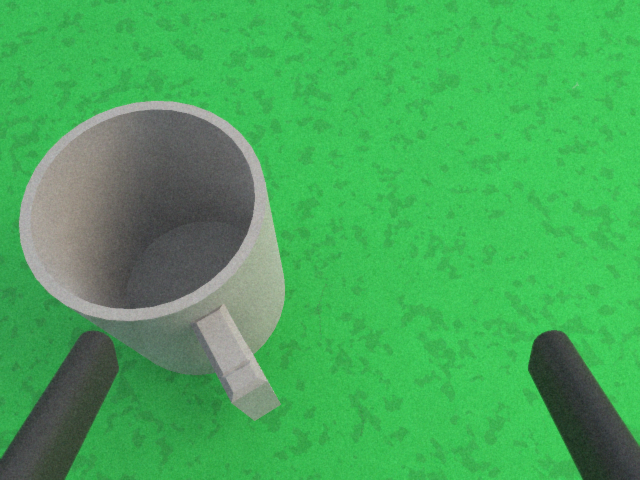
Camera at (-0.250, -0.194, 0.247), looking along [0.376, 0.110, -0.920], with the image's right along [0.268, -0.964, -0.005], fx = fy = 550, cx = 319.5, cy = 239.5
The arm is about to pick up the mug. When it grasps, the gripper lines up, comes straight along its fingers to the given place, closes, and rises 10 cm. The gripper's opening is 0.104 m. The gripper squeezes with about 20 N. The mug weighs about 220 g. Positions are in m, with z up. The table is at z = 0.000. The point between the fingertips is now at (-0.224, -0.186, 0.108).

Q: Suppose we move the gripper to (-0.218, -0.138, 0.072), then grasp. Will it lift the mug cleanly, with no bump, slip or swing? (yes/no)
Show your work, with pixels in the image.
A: Open fingertips: (25, 320) and (344, 319)
Their height above the table: 0.072 m
Way in: clear.
The fingers overlap it by 0.023 m from their tips.
Width at the pads: 0.024 m
Once gripped, the pads press on it head-on.
Weight: about 220 g
Center of mass: (190, 273)
The pads can hold that.
Answer: yes

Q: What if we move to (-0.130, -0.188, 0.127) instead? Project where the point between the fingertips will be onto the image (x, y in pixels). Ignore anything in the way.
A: (417, 22)

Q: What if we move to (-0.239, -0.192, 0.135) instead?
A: (331, 412)

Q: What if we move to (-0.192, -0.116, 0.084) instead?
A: (142, 219)

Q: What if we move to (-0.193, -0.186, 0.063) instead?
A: (346, 293)

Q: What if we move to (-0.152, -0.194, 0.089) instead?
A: (403, 163)

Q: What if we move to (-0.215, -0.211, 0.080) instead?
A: (409, 367)

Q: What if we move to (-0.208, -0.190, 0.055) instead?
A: (346, 343)

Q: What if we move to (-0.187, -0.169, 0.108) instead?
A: (298, 210)
